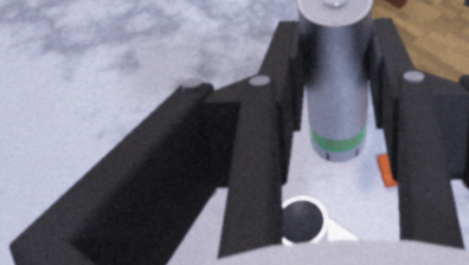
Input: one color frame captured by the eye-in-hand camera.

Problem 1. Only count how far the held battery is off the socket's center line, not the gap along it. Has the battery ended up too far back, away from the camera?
No

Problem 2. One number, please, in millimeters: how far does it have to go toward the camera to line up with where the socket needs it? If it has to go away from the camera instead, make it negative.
-3 mm

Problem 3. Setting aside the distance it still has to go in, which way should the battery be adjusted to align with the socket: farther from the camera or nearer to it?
Farther

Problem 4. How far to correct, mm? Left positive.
19 mm
